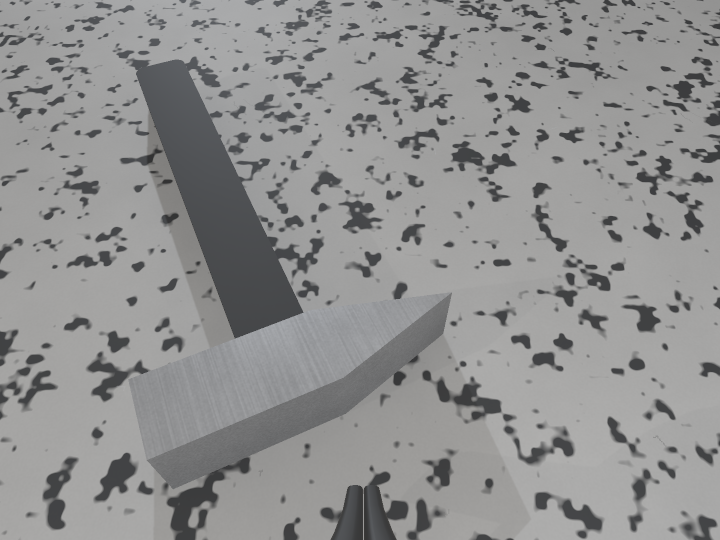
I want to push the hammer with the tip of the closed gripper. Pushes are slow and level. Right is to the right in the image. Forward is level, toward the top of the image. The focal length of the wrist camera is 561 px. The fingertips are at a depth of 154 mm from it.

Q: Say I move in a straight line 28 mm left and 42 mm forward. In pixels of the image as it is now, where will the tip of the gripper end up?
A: (276, 363)

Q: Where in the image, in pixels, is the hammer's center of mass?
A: (271, 357)

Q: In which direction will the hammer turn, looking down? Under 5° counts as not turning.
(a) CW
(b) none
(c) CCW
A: b

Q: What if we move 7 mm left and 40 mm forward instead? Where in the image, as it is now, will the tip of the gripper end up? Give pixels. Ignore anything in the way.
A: (339, 368)

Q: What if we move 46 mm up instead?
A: (363, 439)
